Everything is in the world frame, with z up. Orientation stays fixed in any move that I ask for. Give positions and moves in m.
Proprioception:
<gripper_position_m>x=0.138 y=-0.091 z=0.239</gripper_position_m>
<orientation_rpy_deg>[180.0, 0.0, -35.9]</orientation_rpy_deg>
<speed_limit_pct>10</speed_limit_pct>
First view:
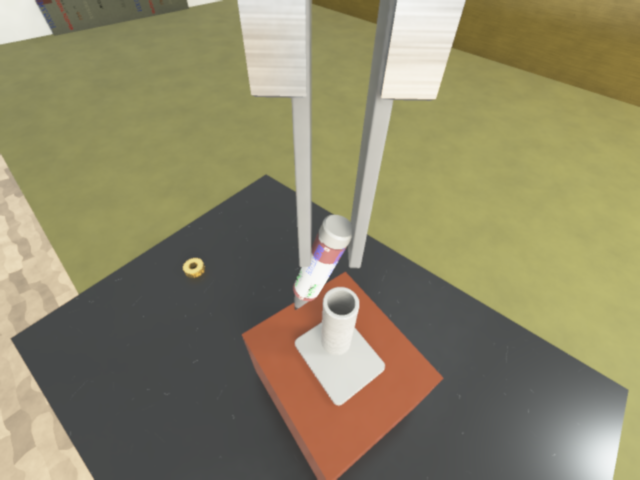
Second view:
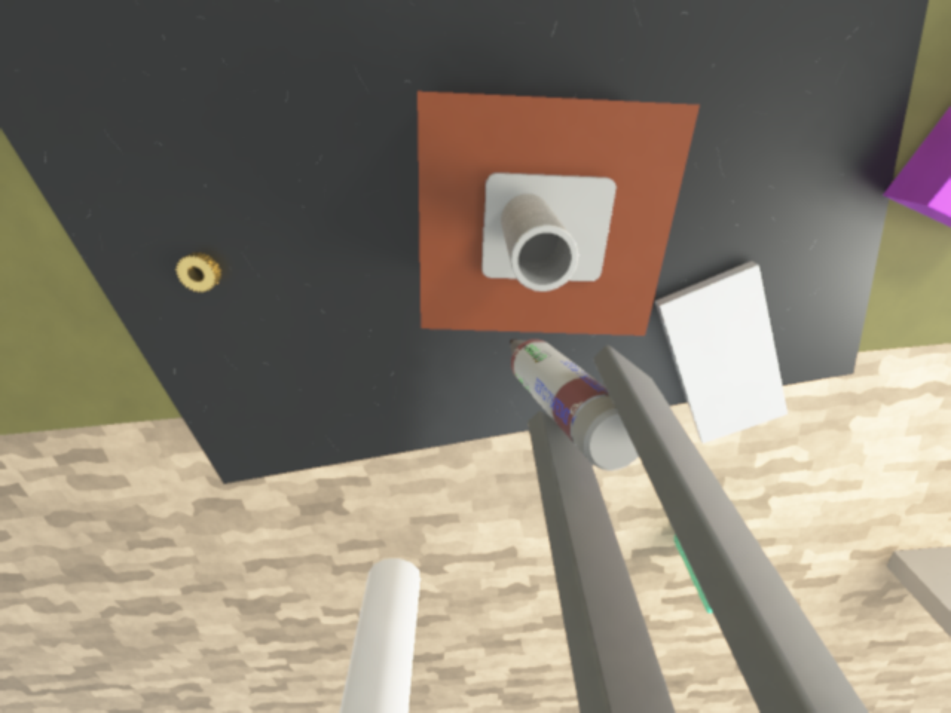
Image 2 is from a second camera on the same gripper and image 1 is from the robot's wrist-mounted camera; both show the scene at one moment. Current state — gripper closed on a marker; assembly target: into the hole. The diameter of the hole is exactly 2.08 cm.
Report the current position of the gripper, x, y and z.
x=0.138 y=-0.091 z=0.239
